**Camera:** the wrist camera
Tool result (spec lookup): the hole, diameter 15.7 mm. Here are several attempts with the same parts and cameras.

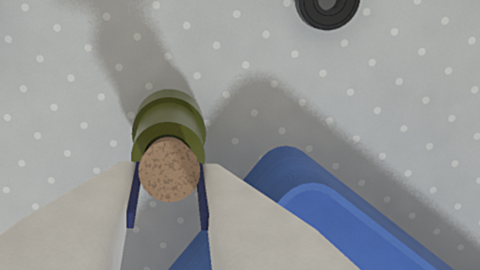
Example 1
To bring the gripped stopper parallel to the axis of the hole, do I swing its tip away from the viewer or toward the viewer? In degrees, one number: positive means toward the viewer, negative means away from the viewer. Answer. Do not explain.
10.3
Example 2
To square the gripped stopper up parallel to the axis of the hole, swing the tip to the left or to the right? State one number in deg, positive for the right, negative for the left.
0.6
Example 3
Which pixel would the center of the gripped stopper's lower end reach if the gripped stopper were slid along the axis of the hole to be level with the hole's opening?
[168, 157]

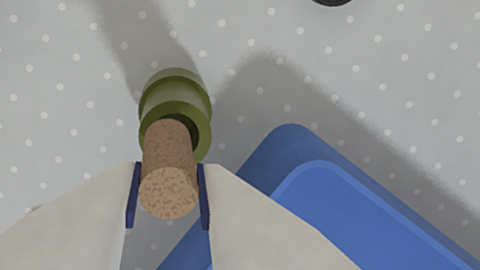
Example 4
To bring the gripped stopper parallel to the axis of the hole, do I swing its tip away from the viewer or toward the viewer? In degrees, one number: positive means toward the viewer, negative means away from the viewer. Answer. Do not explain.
-10.2
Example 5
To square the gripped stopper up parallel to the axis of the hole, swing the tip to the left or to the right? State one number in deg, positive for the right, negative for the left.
1.5
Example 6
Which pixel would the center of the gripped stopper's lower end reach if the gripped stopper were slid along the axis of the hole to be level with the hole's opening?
[167, 134]

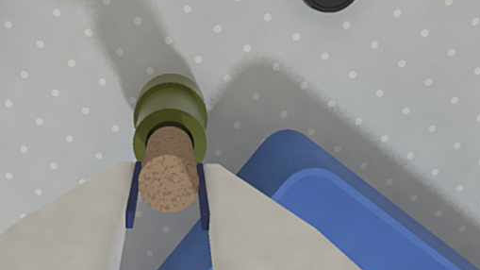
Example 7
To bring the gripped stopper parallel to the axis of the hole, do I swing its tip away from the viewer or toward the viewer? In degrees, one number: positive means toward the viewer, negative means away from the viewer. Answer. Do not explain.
0.0
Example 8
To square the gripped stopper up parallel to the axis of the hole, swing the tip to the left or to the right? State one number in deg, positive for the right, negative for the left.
0.0
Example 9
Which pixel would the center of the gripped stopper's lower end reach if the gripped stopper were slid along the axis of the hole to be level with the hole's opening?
[169, 144]

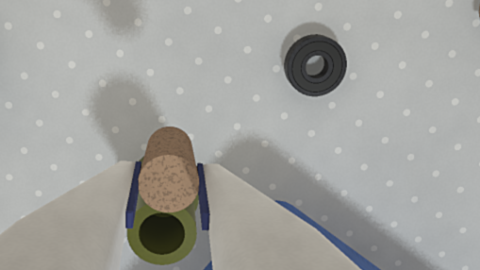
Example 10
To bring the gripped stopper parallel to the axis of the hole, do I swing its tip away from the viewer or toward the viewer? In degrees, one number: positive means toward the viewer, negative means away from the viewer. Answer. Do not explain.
0.0
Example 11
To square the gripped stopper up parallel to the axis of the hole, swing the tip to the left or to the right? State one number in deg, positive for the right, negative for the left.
0.0
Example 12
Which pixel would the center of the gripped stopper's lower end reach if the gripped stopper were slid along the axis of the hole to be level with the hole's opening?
[169, 145]

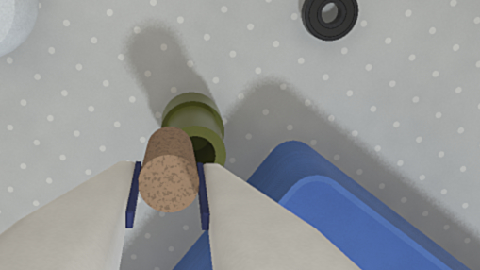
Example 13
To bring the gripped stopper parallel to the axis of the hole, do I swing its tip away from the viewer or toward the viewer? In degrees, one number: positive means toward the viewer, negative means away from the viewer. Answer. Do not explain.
0.0
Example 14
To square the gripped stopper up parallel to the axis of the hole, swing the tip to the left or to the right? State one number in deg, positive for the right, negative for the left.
0.0
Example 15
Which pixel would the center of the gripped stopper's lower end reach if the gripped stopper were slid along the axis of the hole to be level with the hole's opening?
[170, 120]

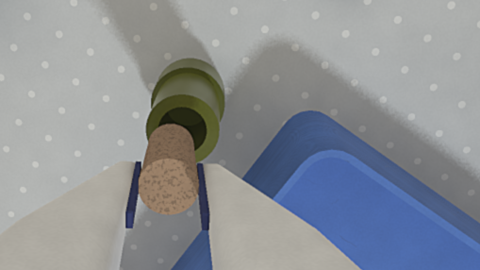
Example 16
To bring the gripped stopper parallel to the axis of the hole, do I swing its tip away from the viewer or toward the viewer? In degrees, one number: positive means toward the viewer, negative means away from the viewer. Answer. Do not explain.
-0.5
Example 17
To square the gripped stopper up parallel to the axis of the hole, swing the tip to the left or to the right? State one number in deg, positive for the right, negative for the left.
3.4
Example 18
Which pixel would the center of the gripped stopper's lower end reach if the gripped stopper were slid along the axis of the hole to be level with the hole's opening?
[172, 139]
